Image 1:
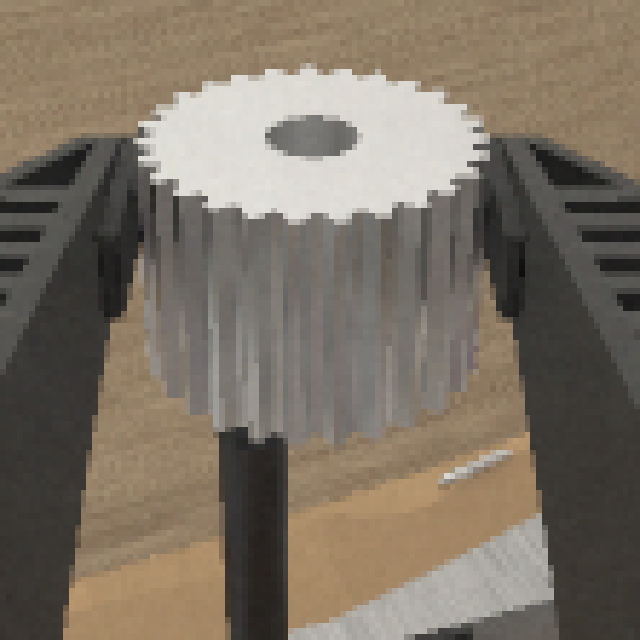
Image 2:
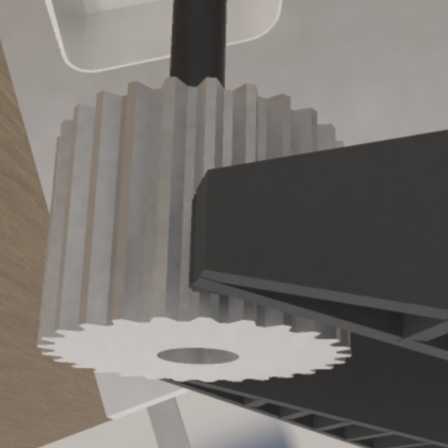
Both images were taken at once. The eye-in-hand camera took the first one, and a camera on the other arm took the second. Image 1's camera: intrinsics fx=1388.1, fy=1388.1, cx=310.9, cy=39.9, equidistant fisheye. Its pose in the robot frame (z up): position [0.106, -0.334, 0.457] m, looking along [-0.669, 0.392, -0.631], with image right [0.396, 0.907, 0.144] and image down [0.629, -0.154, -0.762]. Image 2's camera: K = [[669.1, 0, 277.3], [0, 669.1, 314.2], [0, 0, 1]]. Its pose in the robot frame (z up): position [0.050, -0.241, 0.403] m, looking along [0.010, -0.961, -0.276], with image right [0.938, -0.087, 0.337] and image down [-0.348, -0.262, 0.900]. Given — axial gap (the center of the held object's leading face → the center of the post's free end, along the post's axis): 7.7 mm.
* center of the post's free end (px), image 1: (252, 423)
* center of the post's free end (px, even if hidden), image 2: (196, 115)
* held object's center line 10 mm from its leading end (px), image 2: (201, 264)
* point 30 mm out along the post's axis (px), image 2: (185, 410)
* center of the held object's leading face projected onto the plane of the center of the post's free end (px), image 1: (312, 422)
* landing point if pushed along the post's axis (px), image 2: (206, 88)
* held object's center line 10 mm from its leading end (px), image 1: (312, 235)

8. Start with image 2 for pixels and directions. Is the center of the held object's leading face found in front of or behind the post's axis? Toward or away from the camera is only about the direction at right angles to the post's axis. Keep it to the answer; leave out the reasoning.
in front
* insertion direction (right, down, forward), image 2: [0.00, -0.96, 0.26]
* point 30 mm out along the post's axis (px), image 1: (244, 86)
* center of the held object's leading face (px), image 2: (204, 161)
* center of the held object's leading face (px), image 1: (312, 345)

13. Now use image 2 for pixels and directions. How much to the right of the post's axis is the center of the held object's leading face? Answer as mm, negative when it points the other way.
1.0
